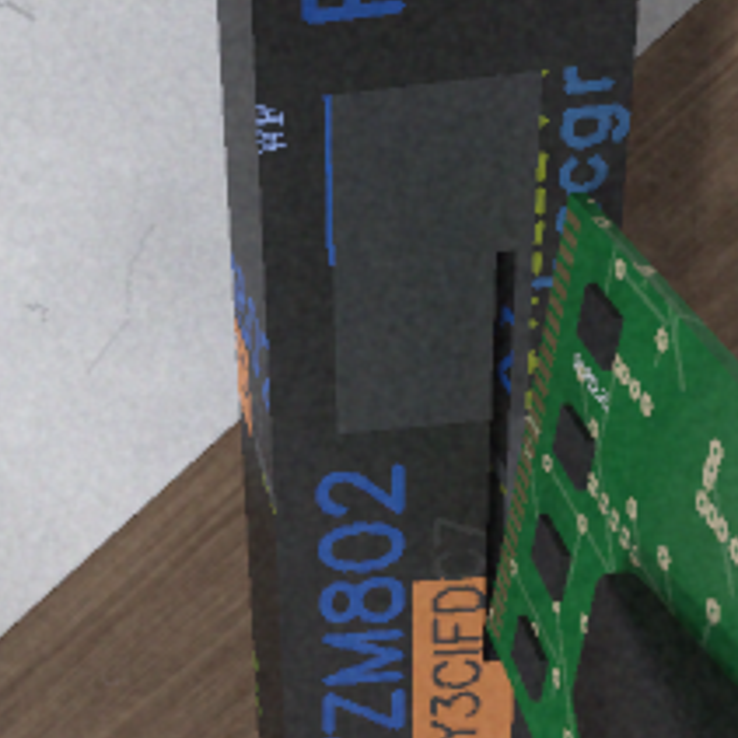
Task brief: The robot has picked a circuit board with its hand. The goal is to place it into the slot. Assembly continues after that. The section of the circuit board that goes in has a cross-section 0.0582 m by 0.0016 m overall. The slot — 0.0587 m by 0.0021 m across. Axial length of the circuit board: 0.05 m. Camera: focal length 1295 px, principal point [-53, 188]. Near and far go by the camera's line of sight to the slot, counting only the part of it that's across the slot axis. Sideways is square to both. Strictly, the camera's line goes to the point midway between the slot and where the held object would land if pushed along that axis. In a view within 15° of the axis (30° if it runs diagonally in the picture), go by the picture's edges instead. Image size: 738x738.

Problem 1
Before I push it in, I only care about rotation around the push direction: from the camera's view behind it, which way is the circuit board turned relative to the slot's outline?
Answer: Clockwise

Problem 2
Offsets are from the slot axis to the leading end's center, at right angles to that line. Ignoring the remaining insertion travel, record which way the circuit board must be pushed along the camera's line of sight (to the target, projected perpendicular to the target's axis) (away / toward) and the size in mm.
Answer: Away, 6.8 mm

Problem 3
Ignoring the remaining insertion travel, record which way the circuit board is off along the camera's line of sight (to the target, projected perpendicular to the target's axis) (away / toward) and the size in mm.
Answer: Toward, 6.8 mm

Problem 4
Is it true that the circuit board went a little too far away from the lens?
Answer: No

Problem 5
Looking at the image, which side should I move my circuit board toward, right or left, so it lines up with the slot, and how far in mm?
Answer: Left, 5.8 mm

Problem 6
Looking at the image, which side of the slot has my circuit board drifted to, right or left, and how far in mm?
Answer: Right, 5.8 mm

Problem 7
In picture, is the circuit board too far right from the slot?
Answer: Yes

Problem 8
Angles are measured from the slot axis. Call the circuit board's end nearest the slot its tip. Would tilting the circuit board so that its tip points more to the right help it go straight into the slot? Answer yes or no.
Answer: no

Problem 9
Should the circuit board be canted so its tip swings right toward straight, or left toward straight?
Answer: Left

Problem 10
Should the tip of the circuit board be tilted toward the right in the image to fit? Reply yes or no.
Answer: no
